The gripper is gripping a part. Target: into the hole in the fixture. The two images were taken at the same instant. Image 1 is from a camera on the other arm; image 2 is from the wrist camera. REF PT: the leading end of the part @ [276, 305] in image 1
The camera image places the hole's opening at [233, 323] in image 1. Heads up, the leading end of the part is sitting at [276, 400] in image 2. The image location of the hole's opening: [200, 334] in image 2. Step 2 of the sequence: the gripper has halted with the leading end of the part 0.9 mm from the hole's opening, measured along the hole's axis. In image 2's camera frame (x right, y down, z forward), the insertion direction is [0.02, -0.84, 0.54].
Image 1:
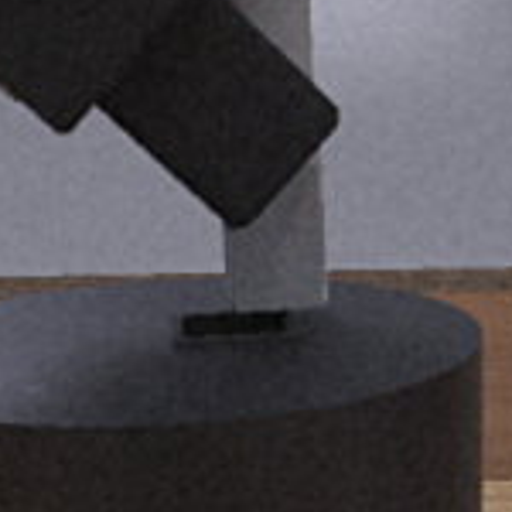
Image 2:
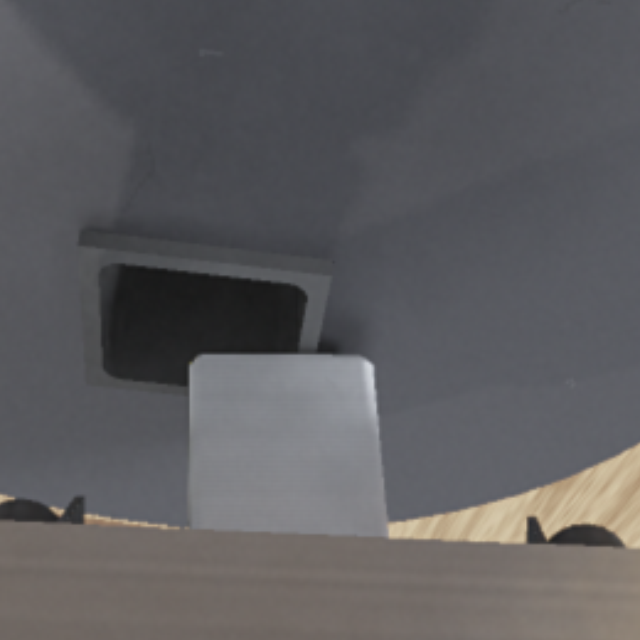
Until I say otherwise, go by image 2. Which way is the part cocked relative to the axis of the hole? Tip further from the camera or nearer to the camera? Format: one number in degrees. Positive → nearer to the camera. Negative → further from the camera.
0
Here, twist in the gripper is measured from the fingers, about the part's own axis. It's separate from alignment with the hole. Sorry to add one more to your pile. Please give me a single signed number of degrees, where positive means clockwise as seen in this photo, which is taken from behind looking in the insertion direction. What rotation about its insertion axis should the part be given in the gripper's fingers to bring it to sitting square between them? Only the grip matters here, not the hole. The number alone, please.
-6
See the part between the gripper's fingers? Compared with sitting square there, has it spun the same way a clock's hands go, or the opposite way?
It has spun the same way as a clock's hands, by 6°.
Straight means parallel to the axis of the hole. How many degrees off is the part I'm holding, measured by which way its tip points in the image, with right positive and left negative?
-6°
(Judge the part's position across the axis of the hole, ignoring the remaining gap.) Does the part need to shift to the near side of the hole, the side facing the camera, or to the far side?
near
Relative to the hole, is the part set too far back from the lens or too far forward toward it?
Too far back from the lens, 7 mm.
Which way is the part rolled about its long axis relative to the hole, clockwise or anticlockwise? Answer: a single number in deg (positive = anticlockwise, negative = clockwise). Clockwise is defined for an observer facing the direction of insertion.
+1
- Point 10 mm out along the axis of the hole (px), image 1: [230, 252]
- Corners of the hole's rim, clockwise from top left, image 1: [180, 315], [280, 309], [290, 331], [183, 338]
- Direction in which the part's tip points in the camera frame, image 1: [0.04, 0.98, 0.20]
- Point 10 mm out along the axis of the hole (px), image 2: [186, 451]
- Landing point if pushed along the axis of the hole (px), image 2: [276, 391]
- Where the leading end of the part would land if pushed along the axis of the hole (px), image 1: [276, 311]
